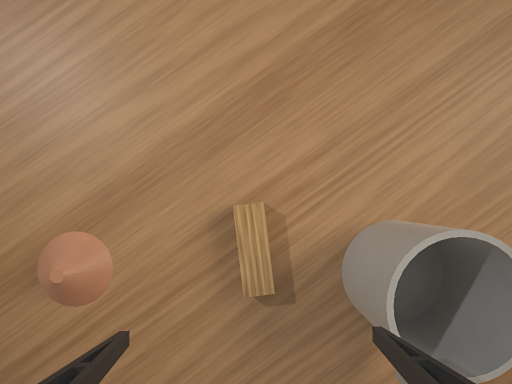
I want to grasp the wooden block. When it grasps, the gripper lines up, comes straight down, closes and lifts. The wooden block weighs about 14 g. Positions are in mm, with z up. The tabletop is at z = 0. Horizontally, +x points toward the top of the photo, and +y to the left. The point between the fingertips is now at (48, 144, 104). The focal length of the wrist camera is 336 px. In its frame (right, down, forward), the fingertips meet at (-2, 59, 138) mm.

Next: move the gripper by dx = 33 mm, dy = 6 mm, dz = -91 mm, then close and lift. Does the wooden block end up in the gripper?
Yes

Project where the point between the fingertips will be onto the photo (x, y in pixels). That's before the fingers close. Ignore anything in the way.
(242, 233)
